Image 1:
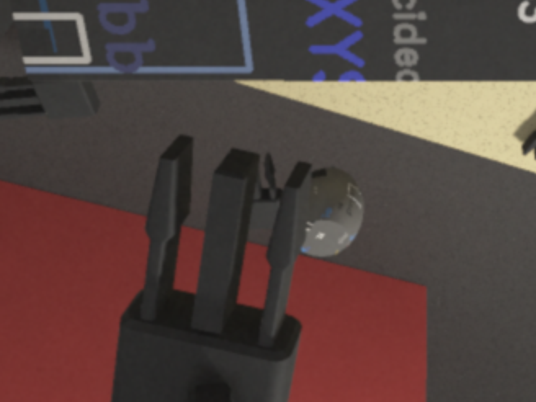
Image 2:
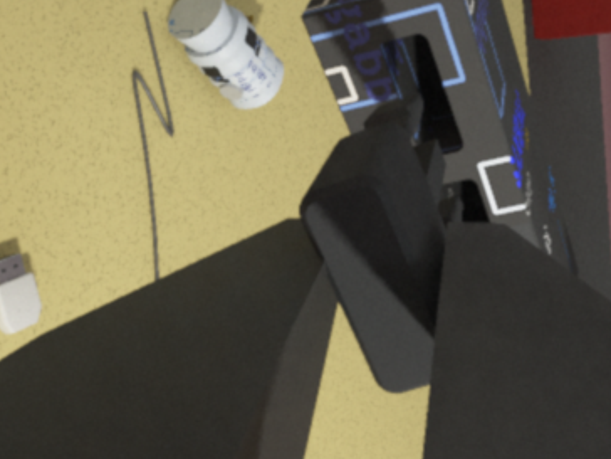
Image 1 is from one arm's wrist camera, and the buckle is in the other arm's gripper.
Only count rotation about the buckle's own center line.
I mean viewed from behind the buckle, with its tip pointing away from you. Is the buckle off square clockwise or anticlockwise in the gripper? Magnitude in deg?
21° anticlockwise
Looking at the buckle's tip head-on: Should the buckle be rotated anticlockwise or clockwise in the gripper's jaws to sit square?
anticlockwise
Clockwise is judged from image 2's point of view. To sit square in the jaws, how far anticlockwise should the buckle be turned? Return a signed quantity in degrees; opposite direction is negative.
-21
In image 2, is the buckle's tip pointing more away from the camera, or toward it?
away
